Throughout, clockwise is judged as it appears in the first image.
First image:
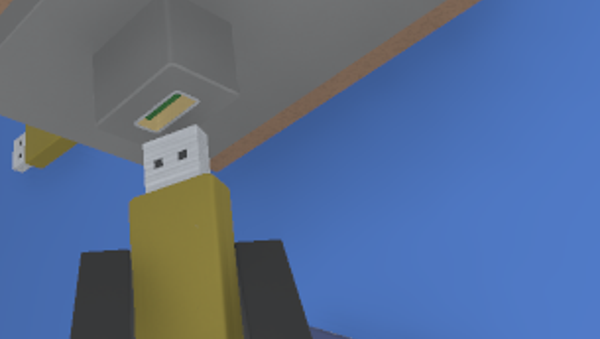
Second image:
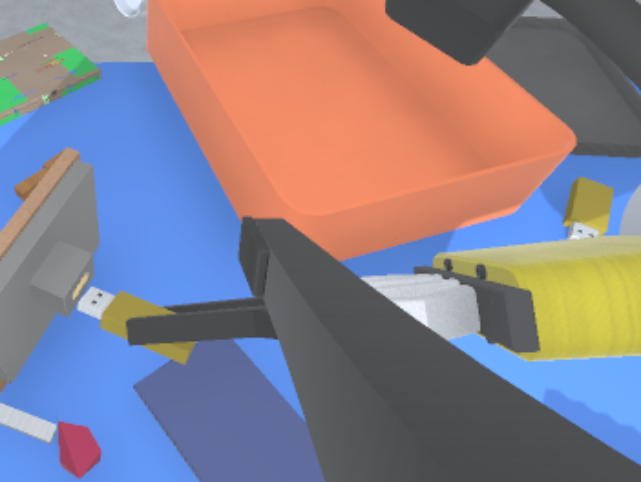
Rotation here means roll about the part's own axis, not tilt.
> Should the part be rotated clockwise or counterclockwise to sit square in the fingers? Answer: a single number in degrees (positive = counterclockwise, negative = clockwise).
-30
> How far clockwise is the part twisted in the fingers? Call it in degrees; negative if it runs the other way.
-30
